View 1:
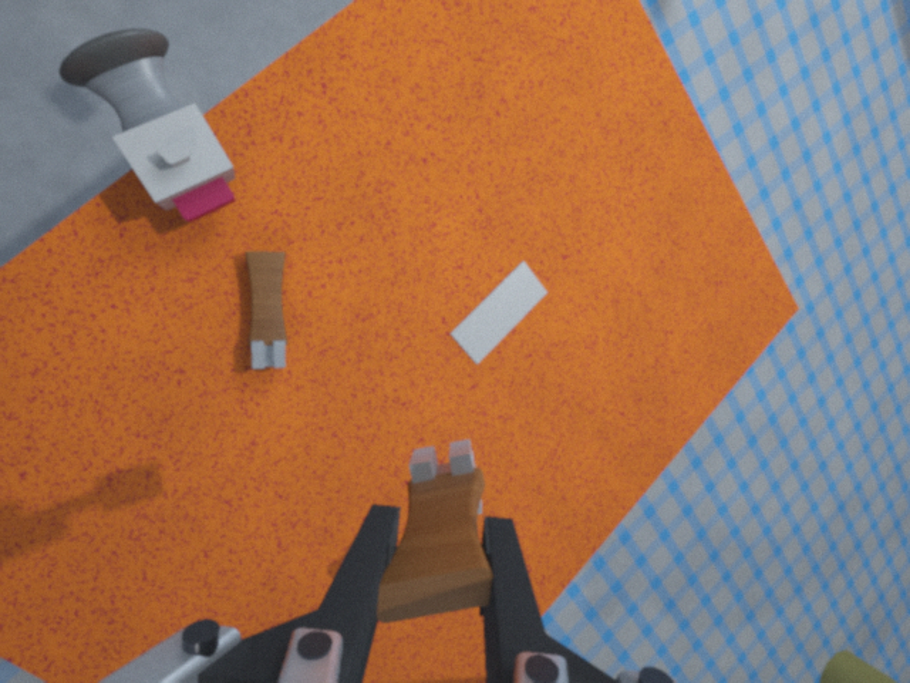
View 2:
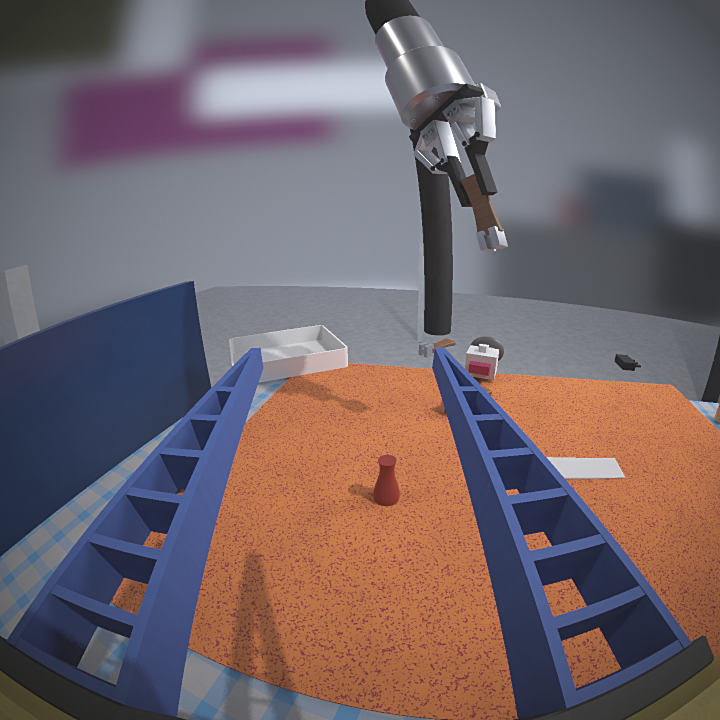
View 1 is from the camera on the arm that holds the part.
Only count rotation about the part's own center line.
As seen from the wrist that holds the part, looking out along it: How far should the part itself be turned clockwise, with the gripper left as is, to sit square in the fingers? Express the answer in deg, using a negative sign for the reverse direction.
17
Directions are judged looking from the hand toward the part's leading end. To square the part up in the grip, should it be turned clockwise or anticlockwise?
clockwise
